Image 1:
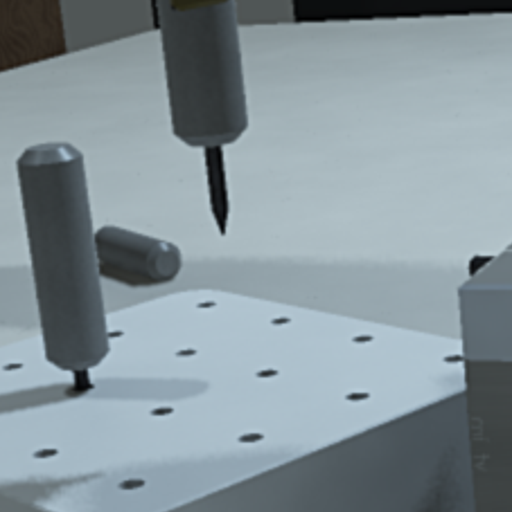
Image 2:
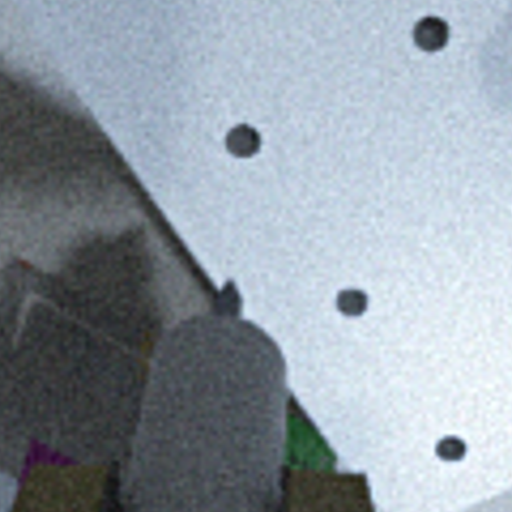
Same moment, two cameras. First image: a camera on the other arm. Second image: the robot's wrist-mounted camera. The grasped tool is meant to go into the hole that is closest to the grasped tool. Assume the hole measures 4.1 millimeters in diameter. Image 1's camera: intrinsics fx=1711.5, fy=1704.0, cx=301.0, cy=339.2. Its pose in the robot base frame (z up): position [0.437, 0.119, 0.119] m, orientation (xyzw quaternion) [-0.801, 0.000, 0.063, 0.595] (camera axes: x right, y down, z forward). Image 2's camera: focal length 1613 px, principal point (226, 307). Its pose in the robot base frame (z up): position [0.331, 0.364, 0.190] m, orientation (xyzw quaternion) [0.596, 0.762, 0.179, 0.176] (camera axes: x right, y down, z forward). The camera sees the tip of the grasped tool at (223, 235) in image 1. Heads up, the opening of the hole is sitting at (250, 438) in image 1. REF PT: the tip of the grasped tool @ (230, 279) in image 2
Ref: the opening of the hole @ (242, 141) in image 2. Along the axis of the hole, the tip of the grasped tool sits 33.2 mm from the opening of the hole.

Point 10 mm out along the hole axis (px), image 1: (243, 378)
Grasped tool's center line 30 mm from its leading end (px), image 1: (200, 39)
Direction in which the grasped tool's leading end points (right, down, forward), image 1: [0.10, 0.95, 0.29]
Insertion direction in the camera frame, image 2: [0.05, -0.48, 0.87]
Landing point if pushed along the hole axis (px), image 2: (246, 137)
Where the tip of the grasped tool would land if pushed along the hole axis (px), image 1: (247, 437)
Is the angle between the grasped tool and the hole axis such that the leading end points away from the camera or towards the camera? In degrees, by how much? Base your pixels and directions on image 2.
0 degrees
